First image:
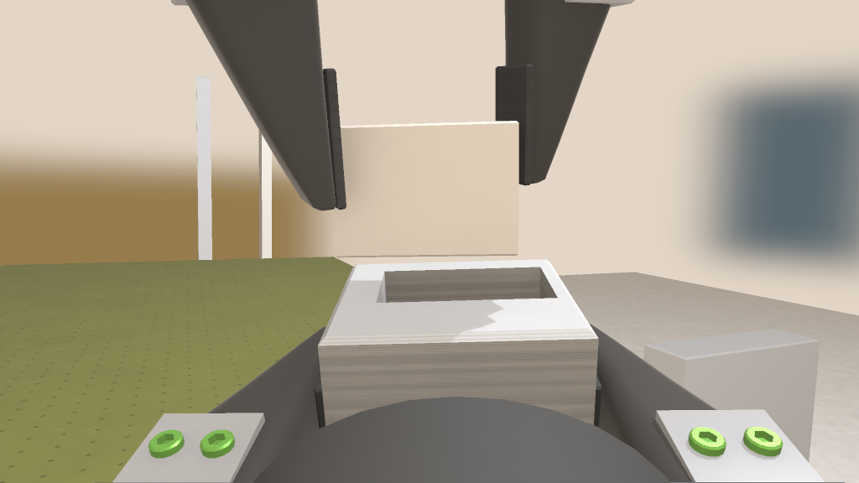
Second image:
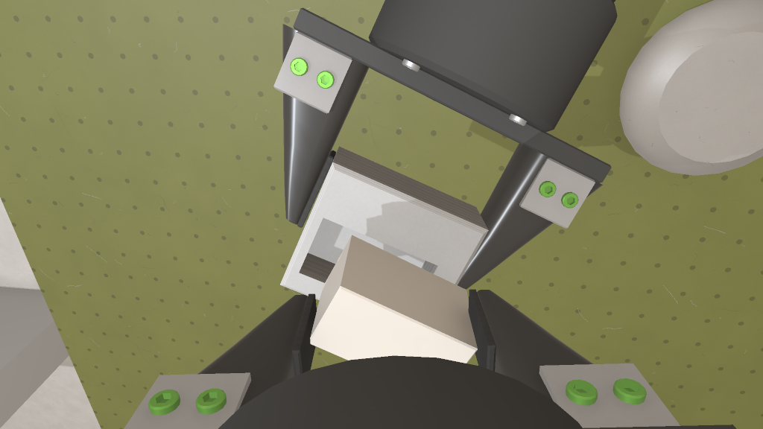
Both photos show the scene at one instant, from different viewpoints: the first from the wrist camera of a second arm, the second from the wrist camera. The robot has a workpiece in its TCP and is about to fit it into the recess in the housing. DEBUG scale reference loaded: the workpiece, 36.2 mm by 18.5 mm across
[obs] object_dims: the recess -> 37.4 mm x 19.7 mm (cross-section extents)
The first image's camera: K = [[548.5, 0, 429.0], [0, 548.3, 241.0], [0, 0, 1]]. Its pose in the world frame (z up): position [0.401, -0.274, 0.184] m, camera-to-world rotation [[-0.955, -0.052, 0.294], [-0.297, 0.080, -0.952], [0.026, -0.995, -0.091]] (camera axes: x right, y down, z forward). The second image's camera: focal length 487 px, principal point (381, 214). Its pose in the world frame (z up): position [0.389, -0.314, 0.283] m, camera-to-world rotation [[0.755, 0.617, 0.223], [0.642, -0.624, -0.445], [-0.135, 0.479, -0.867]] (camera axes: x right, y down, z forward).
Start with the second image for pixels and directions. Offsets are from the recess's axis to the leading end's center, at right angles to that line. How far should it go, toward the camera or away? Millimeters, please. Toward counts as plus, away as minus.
+0.7 mm

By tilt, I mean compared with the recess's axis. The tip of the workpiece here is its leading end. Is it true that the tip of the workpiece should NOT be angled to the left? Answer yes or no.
no

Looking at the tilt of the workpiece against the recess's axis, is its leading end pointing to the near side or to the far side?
near side

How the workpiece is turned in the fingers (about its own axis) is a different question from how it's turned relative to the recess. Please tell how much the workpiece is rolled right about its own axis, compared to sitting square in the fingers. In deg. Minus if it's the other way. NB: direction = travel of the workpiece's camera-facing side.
29
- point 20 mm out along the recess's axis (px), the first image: (462, 195)
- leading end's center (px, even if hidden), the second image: (394, 286)
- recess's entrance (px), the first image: (464, 283)
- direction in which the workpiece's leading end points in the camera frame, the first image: [0.03, 0.98, 0.19]
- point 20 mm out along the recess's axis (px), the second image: (365, 303)
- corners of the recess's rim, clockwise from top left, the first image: (384, 271), (540, 266), (557, 297), (375, 302)
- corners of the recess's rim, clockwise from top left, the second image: (323, 217), (438, 265), (409, 317), (298, 272)
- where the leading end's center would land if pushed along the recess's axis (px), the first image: (430, 288)

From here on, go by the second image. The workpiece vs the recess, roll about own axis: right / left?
right

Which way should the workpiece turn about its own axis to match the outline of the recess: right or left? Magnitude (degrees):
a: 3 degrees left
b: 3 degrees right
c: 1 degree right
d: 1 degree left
a
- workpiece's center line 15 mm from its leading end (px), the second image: (393, 319)
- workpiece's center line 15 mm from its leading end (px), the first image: (427, 177)

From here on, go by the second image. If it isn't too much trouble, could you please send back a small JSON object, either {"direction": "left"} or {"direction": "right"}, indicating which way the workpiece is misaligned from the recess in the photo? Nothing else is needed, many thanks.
{"direction": "right"}

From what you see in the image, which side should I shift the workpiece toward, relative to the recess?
The left
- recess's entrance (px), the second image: (368, 269)
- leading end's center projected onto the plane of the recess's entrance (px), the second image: (394, 271)
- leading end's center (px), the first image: (429, 247)
